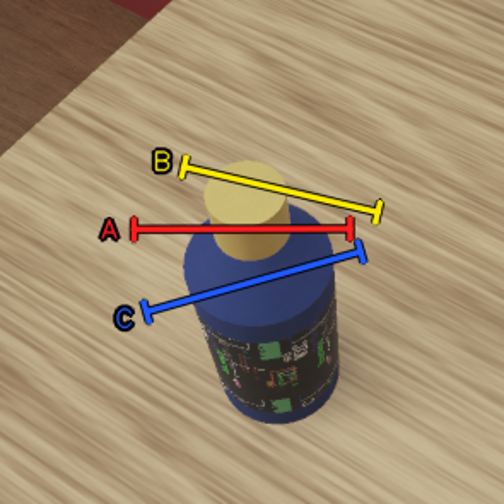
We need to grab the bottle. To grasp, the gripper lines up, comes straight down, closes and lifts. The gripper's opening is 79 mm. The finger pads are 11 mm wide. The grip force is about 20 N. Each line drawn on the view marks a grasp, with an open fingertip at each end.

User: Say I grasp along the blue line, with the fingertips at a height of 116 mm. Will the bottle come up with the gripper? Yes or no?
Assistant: No
